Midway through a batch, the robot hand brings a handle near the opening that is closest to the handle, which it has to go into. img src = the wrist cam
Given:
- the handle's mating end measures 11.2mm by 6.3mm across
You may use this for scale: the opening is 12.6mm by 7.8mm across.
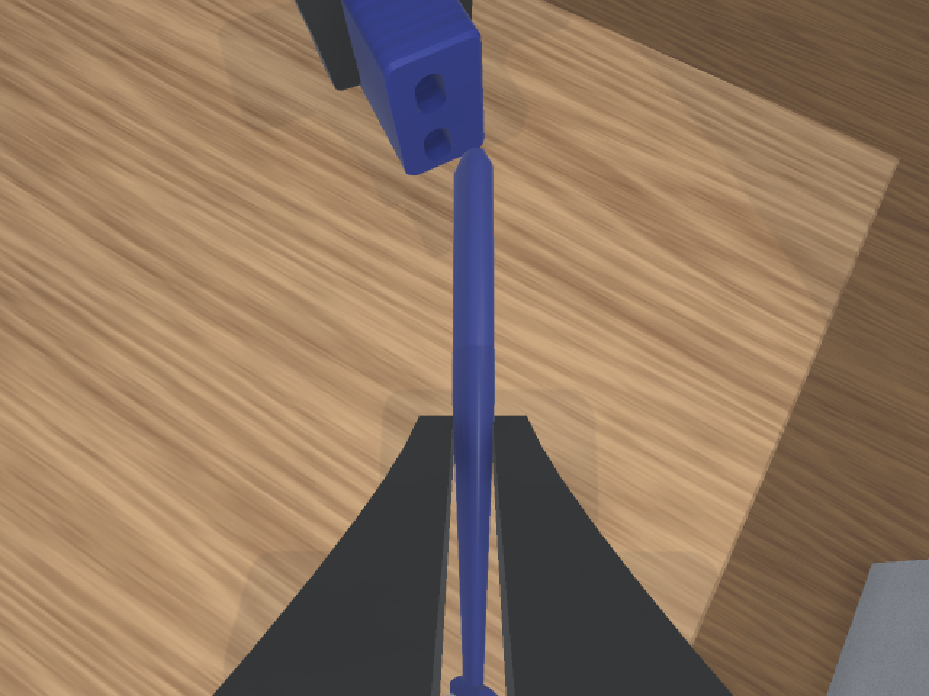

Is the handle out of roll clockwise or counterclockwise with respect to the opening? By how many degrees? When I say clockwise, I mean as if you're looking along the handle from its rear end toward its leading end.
Clockwise, 30°

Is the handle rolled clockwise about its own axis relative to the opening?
Yes

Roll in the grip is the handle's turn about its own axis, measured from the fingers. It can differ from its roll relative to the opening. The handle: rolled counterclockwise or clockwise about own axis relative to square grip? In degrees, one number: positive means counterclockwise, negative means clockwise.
-30

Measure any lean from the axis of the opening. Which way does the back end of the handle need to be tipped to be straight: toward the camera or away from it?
The back end needs to be tipped toward the camera.

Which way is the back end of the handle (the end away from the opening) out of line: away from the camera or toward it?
Away from the camera

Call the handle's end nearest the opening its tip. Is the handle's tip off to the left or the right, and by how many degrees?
The right, 27°

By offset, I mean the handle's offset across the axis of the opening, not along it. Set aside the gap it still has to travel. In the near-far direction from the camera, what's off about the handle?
It's too near the camera.

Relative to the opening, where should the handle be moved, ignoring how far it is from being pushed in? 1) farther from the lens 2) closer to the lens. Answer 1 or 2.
1

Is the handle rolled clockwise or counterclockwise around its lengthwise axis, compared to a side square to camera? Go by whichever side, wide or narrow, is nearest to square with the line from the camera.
Clockwise
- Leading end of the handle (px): (473, 154)
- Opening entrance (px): (430, 94)
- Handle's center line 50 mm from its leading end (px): (473, 379)
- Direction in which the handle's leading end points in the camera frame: [0.00, -0.98, 0.19]
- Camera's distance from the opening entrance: 16.5 cm
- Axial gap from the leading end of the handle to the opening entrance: 23.3 mm
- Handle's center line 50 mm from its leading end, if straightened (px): (583, 345)
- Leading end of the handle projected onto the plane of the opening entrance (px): (429, 80)
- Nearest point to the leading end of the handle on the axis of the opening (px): (472, 167)
